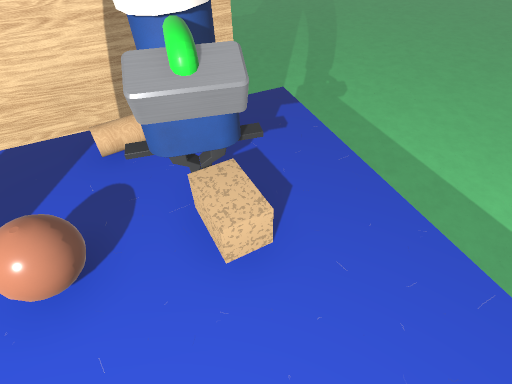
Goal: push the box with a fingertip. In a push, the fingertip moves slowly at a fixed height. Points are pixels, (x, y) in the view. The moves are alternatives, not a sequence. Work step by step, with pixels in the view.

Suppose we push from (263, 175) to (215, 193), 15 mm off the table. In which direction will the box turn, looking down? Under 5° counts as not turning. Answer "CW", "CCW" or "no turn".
Center of mass: (229, 208)
Looking along the push, its line passes 31 mm right of the center of mass.
Pushing on the right turns it counterclockwise.
Answer: CCW

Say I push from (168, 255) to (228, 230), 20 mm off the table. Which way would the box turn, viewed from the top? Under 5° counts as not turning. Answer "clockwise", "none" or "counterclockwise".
Center of mass: (229, 208)
Looking along the push, its line passes 21 mm right of the center of mass.
Pushing on the right turns it counterclockwise.
Answer: counterclockwise
